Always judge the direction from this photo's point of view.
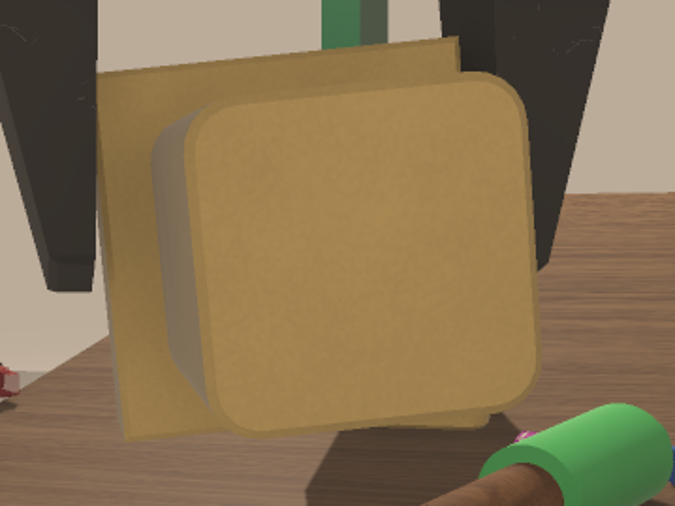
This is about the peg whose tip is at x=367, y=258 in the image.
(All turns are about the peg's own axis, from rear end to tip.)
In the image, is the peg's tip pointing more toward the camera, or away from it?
toward
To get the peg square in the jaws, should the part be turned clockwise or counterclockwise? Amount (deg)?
clockwise, 7°
